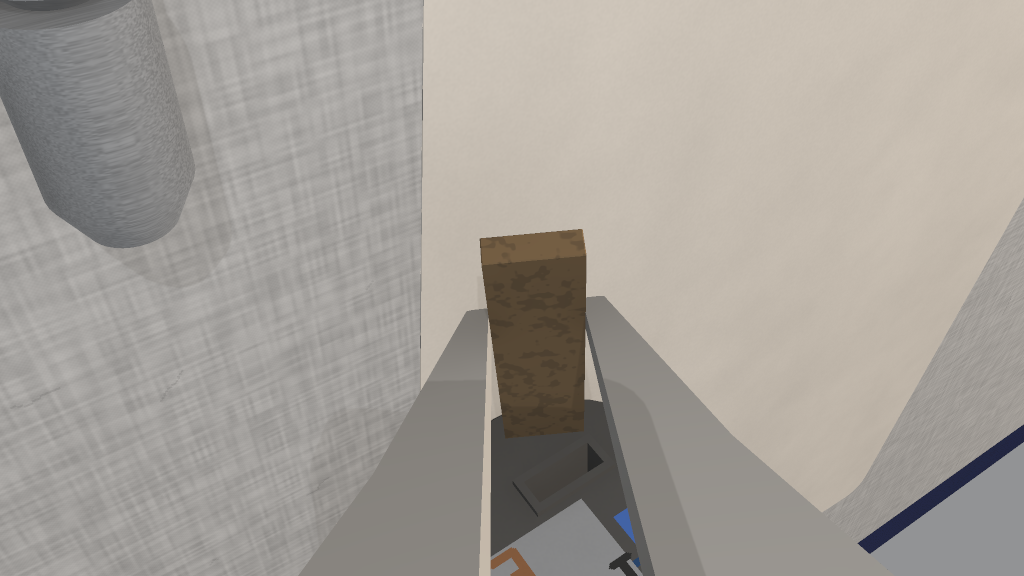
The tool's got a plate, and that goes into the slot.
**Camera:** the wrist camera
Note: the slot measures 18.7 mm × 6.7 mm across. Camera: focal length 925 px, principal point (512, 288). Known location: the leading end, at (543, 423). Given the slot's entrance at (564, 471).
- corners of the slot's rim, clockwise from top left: (523, 482), (587, 442), (603, 461), (539, 502)
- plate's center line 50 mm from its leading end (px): (535, 298)
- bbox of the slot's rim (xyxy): [523, 442, 603, 502]
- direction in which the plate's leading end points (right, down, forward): [0.06, 0.58, 0.81]
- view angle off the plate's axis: 27°
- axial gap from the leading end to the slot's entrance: 15.2 mm
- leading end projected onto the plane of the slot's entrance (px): (545, 458)
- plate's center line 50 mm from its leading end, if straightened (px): (533, 276)
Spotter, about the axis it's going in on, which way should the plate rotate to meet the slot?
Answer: Counterclockwise
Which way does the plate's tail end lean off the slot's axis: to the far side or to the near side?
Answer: near side
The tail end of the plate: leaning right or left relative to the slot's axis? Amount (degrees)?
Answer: 0°
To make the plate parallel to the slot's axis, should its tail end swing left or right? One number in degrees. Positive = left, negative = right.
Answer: 0
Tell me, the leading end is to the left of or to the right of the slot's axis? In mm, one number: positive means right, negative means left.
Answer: -4.2
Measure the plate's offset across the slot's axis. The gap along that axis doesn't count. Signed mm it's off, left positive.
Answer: 4.2 mm
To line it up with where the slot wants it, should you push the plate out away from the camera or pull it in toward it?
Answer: Pull in
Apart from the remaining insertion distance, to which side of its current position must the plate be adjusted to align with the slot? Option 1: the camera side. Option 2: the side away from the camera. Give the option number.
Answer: 1
